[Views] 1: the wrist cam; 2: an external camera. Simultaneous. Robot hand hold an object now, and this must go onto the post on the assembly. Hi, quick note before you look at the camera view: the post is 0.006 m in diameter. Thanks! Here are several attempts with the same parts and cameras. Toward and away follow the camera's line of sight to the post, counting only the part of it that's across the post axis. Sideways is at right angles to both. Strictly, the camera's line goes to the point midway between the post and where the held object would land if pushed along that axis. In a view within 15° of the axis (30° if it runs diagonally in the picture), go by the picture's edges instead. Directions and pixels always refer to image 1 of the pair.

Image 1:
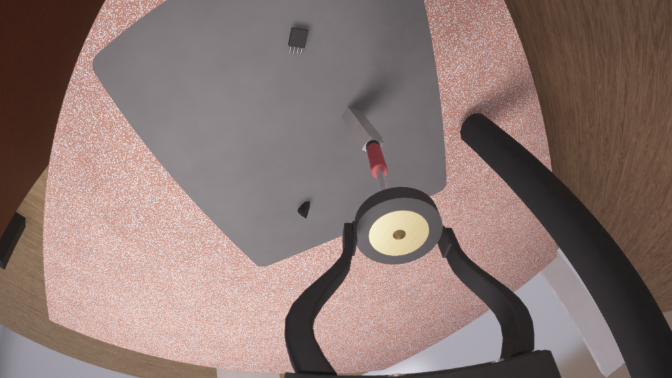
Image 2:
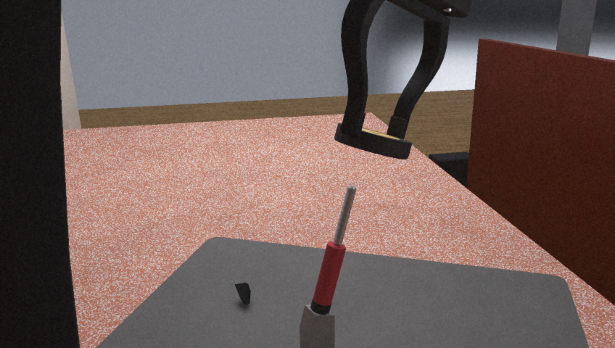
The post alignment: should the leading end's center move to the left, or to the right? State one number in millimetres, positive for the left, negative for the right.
2.3
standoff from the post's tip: 25.5 mm

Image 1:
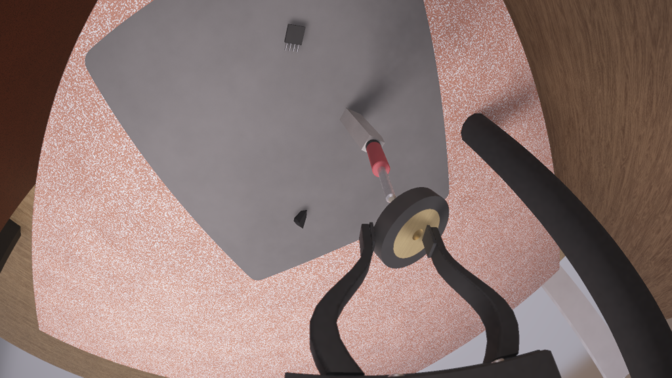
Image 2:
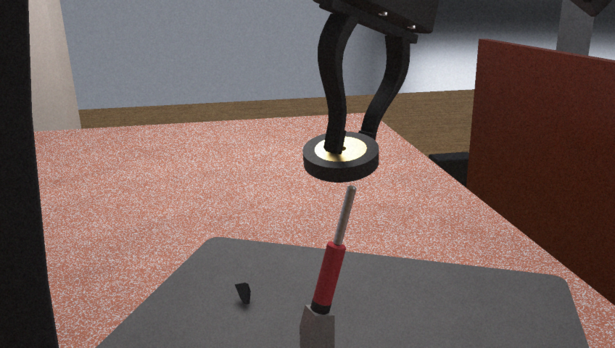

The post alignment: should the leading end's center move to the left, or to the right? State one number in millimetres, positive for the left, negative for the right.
3.2
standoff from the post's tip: 12.5 mm

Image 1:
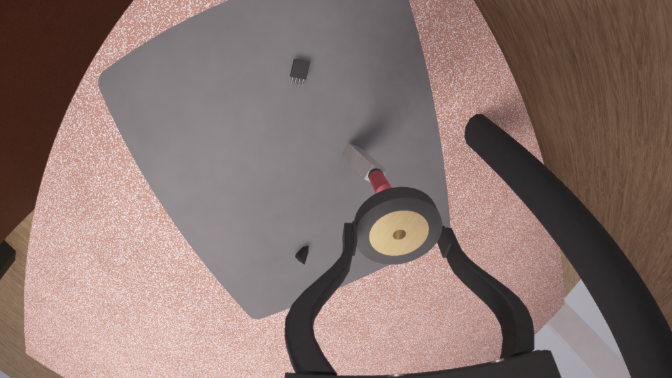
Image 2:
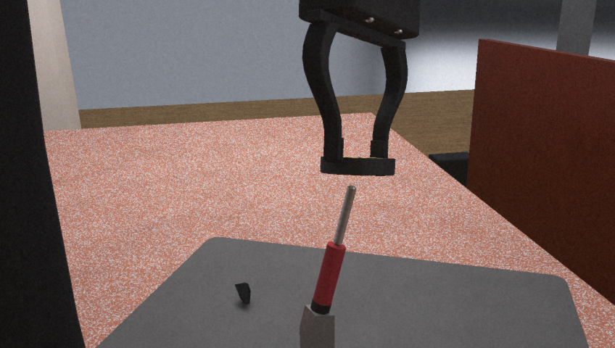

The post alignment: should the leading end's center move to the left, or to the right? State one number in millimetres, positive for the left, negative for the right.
-1.7
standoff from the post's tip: 7.9 mm

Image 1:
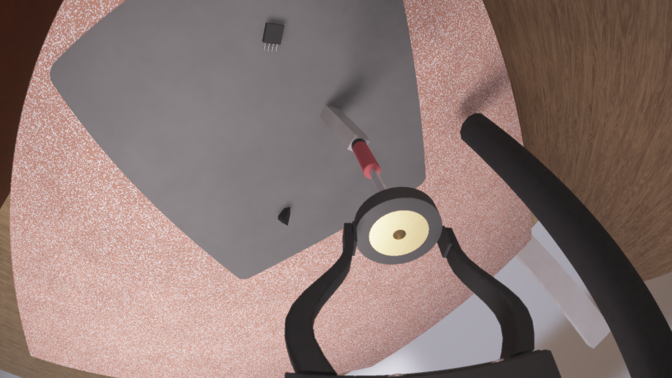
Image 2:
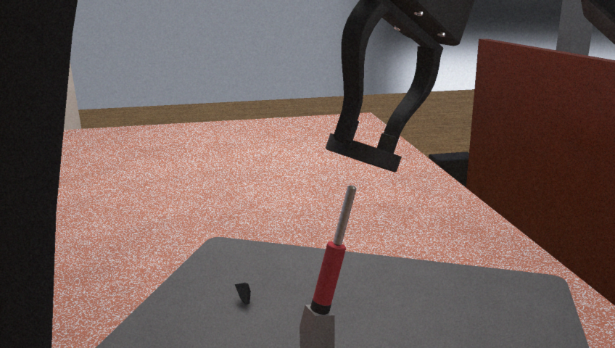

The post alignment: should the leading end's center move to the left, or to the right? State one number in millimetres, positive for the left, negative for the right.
-0.9
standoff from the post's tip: 16.5 mm
